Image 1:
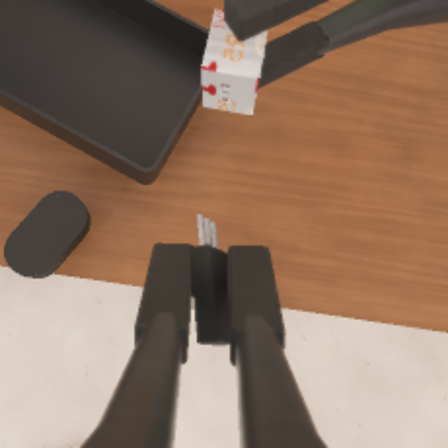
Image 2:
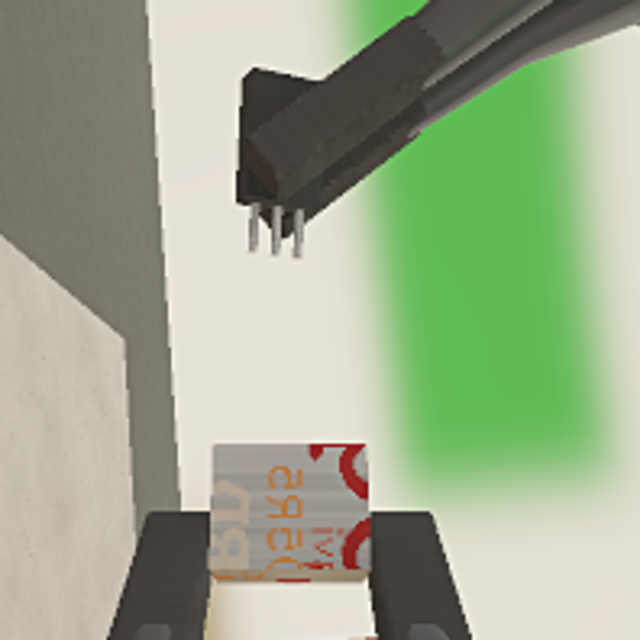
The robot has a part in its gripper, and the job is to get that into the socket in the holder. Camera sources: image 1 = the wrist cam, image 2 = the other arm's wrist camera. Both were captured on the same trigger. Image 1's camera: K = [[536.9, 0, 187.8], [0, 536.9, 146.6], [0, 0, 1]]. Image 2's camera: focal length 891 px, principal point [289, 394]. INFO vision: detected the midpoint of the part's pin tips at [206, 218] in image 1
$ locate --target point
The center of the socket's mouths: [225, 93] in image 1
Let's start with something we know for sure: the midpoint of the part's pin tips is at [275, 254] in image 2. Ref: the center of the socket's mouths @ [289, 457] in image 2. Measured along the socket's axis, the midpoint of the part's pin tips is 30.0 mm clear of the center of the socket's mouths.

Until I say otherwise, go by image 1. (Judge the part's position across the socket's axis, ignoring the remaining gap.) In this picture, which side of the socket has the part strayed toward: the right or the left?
It has strayed toward the right.
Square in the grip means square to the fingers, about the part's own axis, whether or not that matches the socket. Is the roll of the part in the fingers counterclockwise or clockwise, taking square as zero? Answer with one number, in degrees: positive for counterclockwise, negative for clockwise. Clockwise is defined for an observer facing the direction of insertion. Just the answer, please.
23
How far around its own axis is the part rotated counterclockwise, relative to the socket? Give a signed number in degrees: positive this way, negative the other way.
23
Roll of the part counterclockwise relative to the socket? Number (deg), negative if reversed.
23
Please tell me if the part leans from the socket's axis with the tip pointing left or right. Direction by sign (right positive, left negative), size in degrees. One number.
-17
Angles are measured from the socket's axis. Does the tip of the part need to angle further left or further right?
Further right
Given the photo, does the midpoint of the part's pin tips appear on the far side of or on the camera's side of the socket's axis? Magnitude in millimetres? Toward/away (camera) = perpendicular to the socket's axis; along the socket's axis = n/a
2 mm to the far side
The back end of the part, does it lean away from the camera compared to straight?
No
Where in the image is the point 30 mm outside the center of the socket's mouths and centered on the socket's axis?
[199, 214]
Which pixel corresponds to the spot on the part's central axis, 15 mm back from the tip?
[213, 288]
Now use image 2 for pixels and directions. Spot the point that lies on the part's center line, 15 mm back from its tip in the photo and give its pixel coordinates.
[280, 153]
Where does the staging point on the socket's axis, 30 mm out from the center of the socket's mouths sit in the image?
[289, 260]
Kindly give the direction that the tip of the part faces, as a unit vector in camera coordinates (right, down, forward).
[-0.05, 1.00, -0.05]
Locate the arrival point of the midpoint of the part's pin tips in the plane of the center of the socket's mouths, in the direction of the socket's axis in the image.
[274, 454]
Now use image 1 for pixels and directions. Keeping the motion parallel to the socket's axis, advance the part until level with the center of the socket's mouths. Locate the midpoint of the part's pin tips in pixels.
[231, 98]
